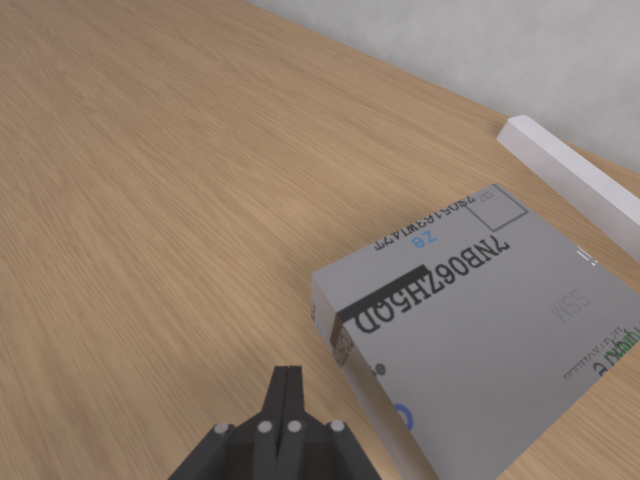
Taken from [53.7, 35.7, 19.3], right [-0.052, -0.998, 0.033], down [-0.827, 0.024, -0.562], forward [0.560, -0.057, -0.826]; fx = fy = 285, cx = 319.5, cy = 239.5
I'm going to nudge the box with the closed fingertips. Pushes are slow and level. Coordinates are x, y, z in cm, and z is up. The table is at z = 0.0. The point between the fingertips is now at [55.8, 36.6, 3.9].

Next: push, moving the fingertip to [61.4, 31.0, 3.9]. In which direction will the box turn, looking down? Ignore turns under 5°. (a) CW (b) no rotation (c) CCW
a
